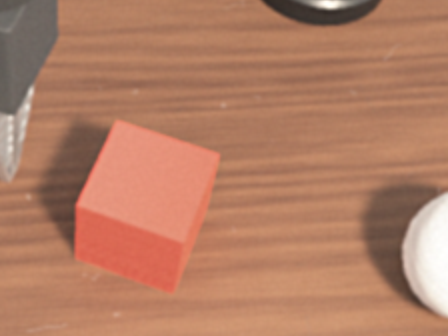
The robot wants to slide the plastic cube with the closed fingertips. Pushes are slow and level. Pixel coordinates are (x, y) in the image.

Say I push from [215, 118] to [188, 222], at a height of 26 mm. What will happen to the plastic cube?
It slides, and turns clockwise by about 45° (seen from above).
